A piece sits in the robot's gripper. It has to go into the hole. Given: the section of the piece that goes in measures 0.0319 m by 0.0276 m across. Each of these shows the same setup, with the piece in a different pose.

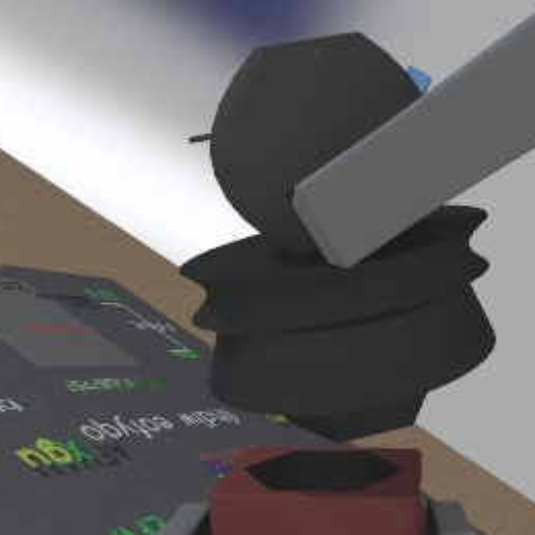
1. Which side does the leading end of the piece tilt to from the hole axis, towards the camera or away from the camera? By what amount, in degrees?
15.8° away
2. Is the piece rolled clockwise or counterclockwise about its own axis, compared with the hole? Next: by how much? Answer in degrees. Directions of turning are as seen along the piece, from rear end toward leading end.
18.2° counterclockwise
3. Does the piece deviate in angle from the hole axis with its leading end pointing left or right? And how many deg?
6.9° right
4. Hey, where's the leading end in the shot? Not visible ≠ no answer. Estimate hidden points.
(359, 405)

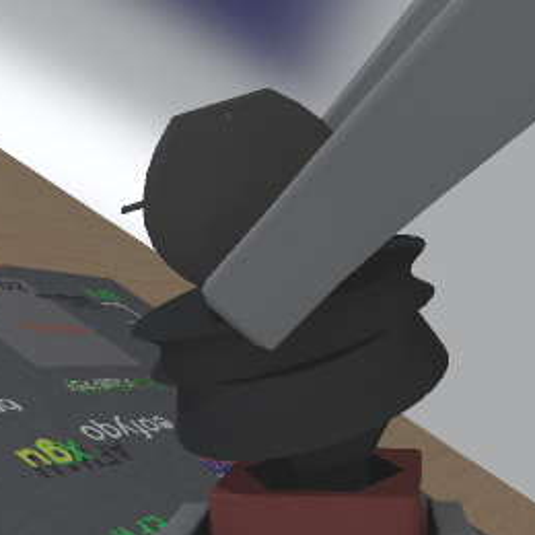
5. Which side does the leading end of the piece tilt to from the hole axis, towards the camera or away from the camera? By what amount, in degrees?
17.3° away
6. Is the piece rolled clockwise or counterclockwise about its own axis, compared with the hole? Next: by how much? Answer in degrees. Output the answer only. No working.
14.1° counterclockwise
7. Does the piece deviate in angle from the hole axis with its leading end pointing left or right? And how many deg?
13.8° right
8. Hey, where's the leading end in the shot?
(325, 435)

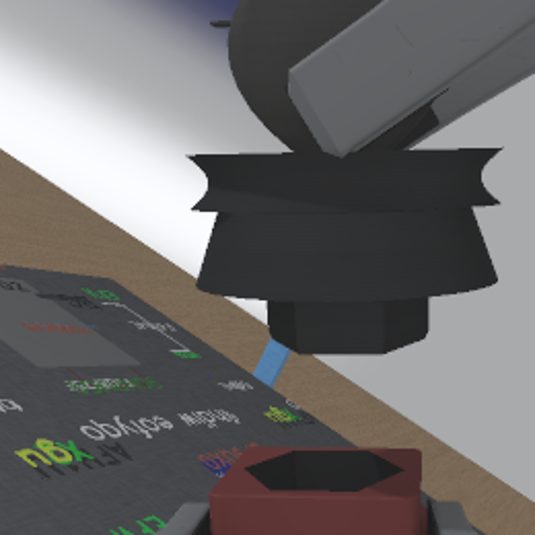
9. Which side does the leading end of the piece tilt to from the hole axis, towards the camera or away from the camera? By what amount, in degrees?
5.1° away
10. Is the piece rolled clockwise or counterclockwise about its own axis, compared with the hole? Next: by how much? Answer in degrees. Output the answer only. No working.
0.1° clockwise
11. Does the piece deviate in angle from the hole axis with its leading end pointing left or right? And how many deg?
0.8° right
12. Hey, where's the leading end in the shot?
(348, 339)

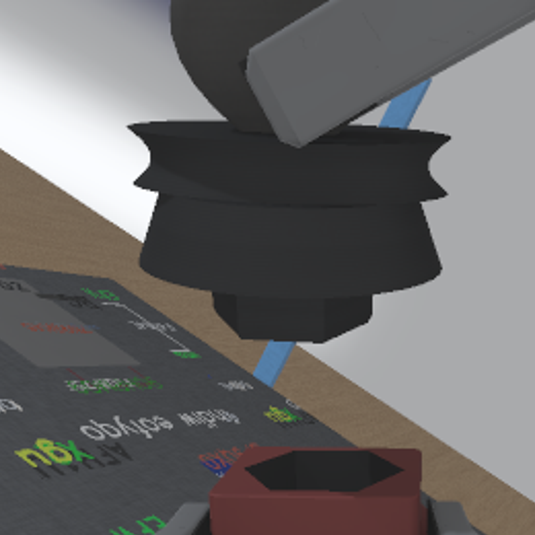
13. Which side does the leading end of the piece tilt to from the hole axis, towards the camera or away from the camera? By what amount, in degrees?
12.8° away
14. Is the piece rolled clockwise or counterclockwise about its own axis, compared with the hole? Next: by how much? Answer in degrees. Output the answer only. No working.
0.7° counterclockwise
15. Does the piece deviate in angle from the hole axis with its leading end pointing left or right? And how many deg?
1.3° left
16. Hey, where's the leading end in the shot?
(292, 318)

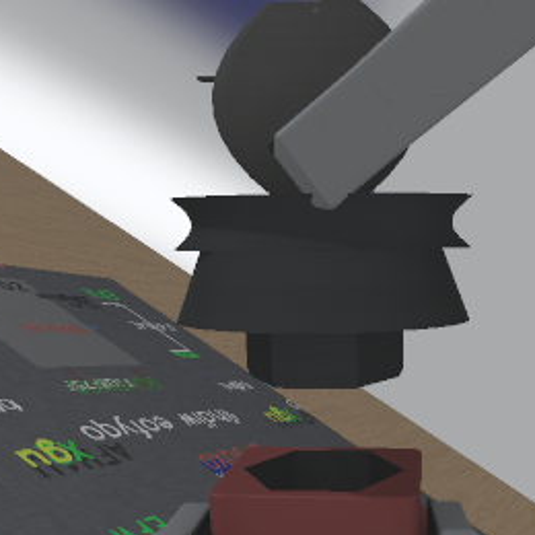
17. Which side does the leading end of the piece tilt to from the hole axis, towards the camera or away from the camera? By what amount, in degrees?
0.0°
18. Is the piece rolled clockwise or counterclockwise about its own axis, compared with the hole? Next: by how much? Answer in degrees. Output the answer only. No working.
0.0°
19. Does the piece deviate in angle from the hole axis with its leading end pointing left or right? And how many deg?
0.0°
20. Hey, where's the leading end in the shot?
(324, 376)

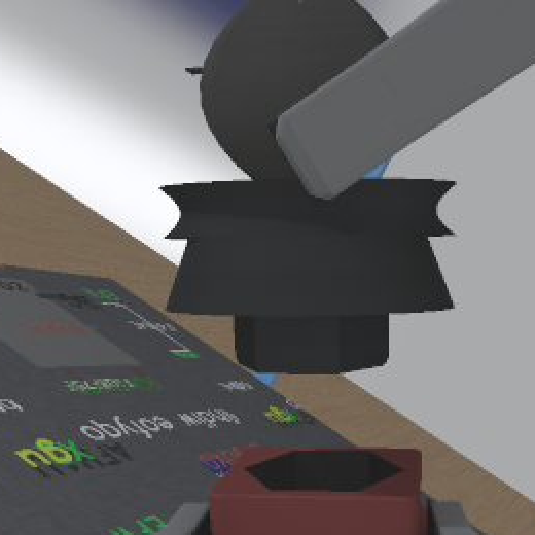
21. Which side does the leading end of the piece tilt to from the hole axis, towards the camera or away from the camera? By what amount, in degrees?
1.5° towards
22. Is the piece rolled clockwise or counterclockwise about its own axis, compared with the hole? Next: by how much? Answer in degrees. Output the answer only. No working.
2.4° clockwise
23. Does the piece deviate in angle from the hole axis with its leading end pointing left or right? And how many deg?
0.2° left
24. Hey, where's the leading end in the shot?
(311, 364)

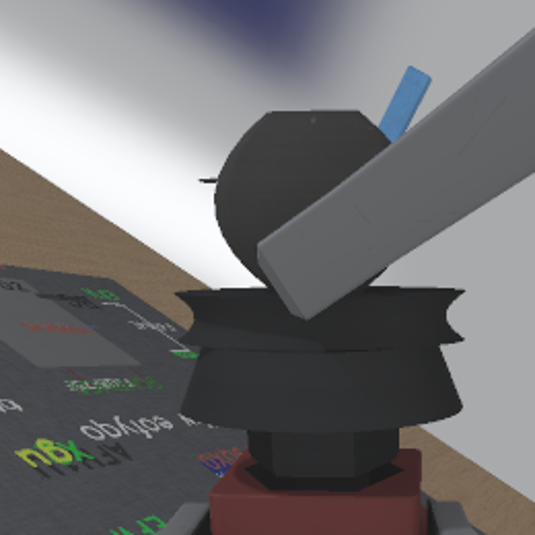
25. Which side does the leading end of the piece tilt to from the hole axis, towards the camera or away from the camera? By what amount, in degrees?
0.0°
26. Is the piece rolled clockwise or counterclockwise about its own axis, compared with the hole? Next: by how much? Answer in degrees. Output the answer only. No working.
0.0°
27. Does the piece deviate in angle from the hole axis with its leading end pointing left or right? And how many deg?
0.0°
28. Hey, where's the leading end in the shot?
(323, 458)

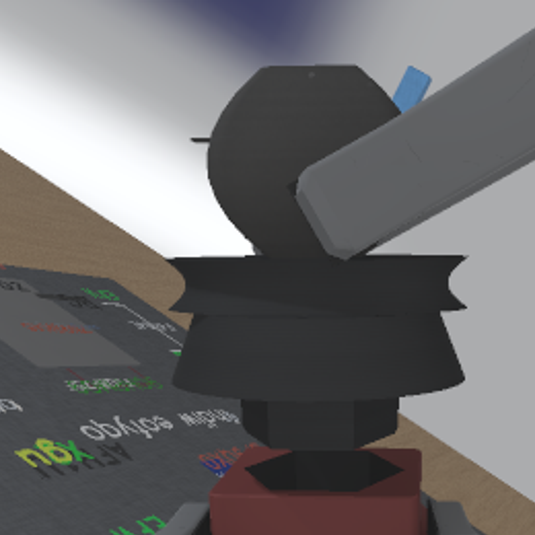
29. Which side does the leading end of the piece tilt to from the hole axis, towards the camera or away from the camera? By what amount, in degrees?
0.3° away
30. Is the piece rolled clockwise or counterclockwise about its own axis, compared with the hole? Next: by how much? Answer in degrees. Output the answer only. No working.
1.2° counterclockwise
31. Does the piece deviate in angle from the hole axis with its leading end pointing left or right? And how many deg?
0.1° left
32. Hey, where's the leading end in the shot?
(320, 433)
